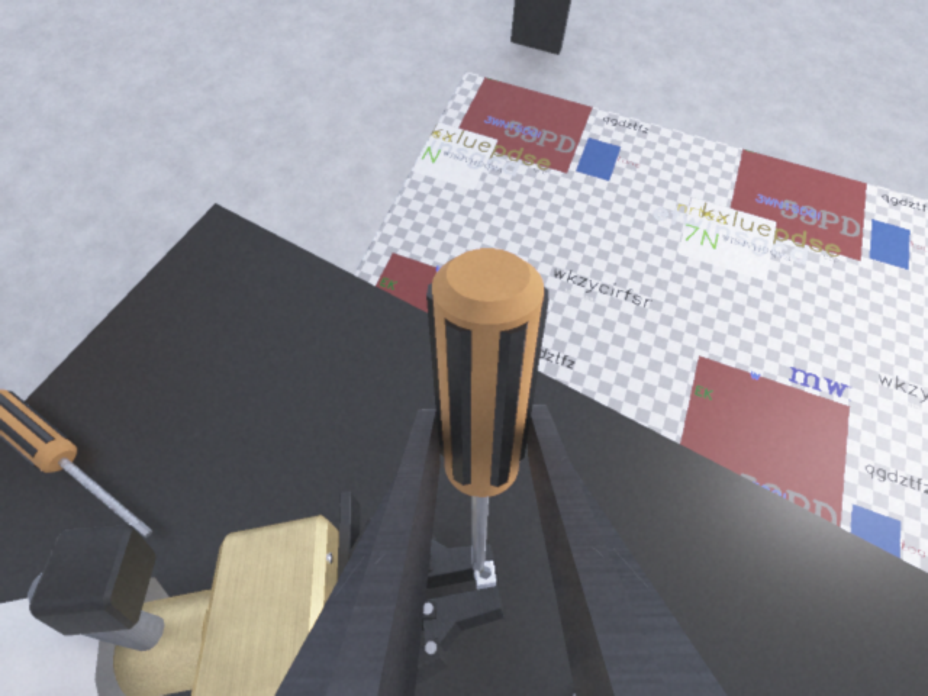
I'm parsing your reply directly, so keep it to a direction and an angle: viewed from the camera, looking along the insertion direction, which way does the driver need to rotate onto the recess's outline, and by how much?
clockwise 11°

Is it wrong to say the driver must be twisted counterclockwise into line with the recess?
Yes

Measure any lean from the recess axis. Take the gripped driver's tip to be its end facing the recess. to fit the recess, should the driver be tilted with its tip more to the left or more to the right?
right

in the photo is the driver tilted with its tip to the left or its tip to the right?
left

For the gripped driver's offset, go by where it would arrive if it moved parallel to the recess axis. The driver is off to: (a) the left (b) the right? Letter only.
a

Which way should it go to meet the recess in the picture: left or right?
Right
